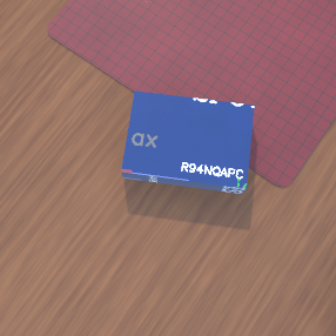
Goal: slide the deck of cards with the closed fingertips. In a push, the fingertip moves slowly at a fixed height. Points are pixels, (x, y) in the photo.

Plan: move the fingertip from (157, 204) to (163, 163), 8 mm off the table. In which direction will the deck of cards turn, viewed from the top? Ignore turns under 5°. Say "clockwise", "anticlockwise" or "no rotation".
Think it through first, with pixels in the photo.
In the photo, it goes mostly up.
The center of mass is at (187, 142).
The push's line passes left of the center of mass.
Pushing up, left of the center of mass, turns it clockwise.
Answer: clockwise
